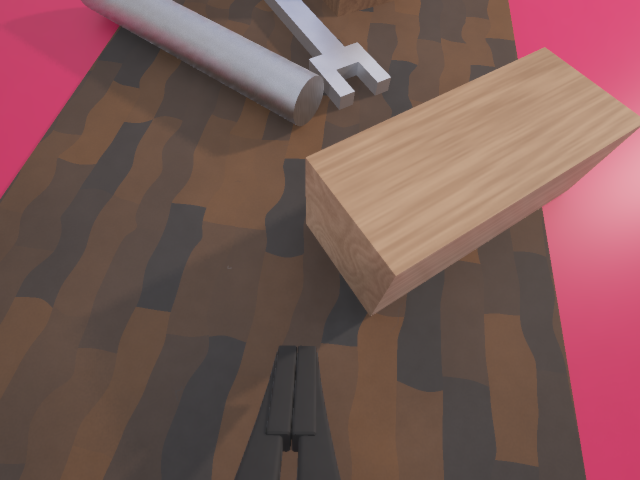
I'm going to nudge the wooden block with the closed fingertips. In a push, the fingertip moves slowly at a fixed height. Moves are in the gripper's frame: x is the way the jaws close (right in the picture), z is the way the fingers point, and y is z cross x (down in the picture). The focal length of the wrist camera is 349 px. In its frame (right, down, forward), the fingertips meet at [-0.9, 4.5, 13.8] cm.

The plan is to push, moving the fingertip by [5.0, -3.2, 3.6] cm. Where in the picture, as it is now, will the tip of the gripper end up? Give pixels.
[410, 247]

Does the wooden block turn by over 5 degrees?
No
